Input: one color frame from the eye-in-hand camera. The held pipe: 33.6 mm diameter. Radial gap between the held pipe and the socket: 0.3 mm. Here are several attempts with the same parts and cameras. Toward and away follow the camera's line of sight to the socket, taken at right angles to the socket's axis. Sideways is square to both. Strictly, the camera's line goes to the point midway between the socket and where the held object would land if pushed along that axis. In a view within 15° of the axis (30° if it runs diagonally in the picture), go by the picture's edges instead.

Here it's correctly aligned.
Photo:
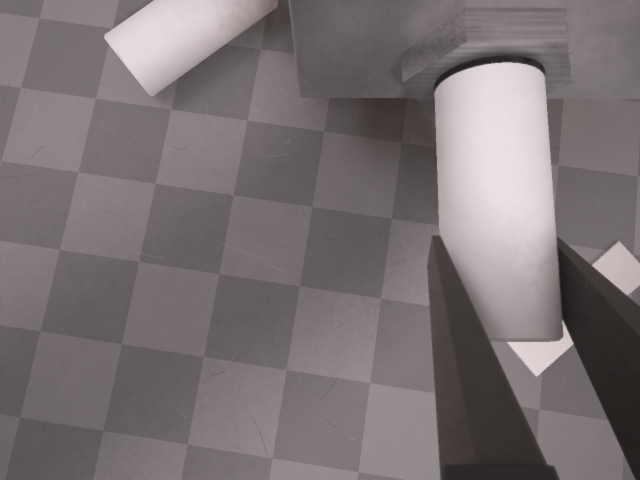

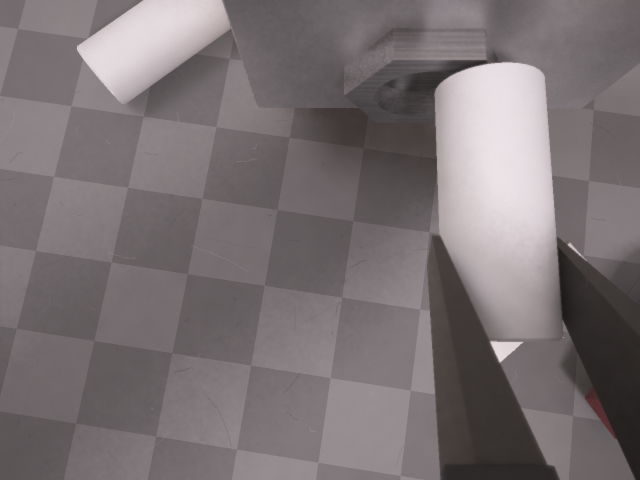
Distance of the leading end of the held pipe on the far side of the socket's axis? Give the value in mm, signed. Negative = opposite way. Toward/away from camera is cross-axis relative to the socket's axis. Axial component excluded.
-5.3
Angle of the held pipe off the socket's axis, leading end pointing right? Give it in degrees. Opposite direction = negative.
0.0
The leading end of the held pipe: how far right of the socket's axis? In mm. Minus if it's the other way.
20.8
